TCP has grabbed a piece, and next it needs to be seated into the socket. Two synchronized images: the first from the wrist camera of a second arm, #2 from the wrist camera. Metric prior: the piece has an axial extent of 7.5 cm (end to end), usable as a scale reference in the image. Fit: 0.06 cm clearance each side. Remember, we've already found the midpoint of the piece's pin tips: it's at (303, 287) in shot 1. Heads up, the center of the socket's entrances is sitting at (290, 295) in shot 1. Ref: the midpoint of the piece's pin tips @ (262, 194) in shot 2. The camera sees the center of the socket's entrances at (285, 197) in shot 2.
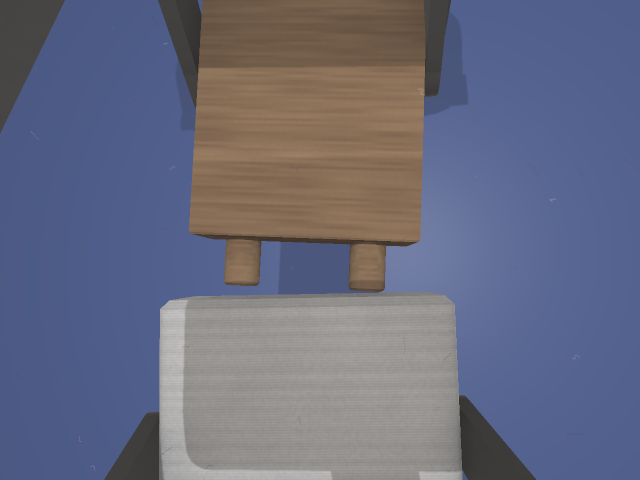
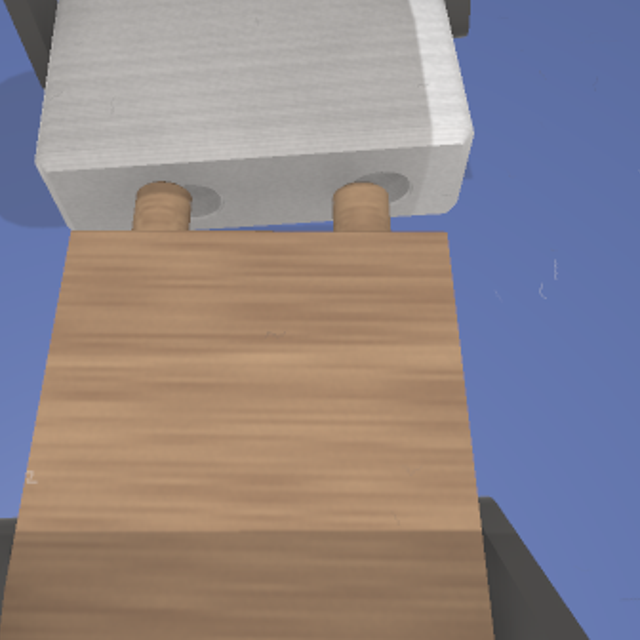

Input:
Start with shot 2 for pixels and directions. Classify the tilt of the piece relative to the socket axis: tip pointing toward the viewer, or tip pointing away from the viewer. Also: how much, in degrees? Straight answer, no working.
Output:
0.6 deg away

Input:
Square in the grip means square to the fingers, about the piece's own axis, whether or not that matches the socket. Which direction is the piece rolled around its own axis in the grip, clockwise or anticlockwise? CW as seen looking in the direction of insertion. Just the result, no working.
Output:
anticlockwise

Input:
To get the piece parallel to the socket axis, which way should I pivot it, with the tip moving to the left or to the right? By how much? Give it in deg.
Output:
3.6 deg left

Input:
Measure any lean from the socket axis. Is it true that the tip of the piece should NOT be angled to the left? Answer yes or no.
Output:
no

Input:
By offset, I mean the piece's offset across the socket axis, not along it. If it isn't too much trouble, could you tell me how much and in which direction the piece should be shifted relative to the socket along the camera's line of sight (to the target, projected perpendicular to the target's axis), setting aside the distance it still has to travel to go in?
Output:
4.0 mm away from the camera
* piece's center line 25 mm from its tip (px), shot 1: (307, 181)
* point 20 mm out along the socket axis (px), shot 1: (289, 213)
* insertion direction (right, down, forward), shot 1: [0.02, 1.00, -0.07]
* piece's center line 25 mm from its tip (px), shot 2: (256, 353)
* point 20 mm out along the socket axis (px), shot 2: (292, 317)
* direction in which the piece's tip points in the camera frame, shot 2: [0.02, -0.83, 0.56]
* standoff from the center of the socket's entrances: 2.0 mm
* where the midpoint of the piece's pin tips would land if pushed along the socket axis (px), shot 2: (261, 183)
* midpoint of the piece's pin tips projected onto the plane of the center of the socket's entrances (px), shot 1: (303, 296)

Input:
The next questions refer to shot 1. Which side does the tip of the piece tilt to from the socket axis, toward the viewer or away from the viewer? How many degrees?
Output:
0.9 deg away

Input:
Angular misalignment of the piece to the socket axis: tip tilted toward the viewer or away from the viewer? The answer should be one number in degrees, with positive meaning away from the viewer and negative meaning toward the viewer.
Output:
0.9
